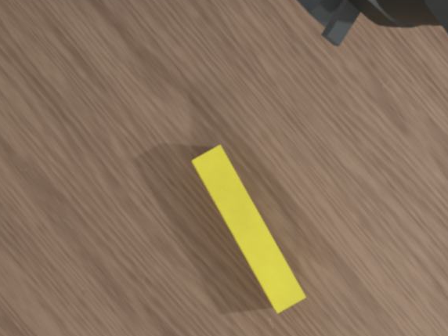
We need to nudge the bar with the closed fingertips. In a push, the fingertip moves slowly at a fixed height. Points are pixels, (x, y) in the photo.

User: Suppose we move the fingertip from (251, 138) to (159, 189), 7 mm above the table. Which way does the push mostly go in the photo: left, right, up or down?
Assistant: left

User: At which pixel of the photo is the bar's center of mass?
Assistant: (247, 228)

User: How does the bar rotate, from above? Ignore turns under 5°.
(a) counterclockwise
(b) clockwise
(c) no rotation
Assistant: a
